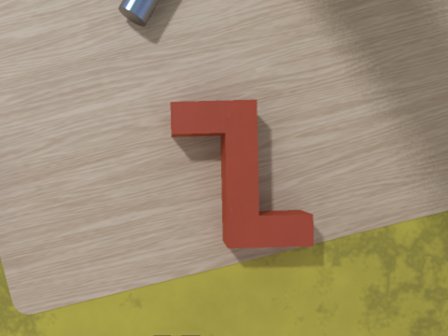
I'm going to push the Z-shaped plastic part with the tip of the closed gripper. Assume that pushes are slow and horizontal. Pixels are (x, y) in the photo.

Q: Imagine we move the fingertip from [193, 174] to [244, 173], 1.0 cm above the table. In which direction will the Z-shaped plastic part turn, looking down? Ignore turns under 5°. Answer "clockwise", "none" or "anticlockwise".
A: none
